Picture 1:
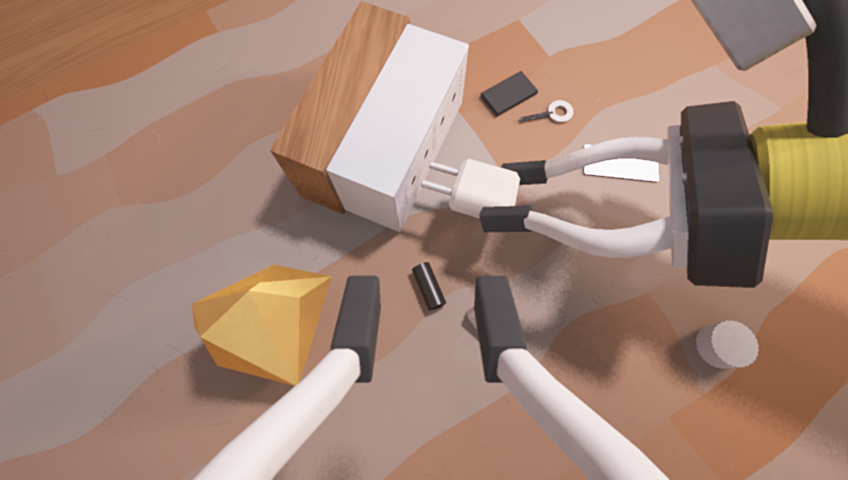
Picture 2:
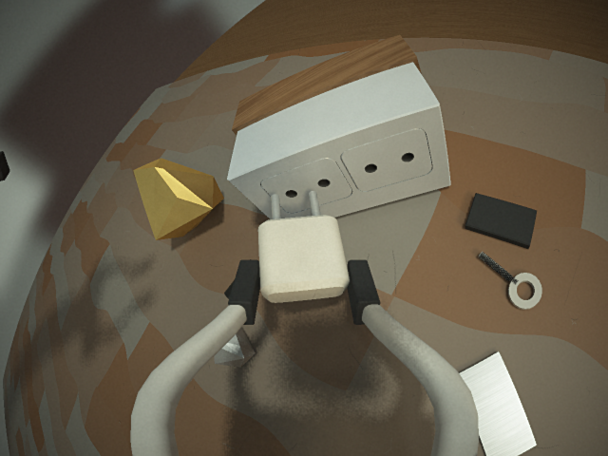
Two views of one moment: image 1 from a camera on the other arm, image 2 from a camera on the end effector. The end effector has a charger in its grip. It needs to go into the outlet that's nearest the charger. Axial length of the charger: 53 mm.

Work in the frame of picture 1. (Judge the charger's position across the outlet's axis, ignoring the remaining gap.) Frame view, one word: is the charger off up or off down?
down
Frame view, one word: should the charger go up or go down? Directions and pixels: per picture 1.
up
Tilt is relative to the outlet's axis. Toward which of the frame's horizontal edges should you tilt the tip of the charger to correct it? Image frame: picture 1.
Toward the top edge
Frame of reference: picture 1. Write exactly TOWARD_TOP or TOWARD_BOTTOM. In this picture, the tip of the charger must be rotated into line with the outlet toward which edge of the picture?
TOWARD_TOP
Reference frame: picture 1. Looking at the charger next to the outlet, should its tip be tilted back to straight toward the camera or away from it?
Its tip should be tilted back away from the camera.
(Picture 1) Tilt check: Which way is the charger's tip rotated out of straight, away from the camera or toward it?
The tip is rotated 4° toward the camera.
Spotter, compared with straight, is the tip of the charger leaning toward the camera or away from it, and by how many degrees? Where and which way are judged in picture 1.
Toward the camera, 4°
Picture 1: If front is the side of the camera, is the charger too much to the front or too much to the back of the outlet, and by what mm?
Too much to the front, 7.0 mm.
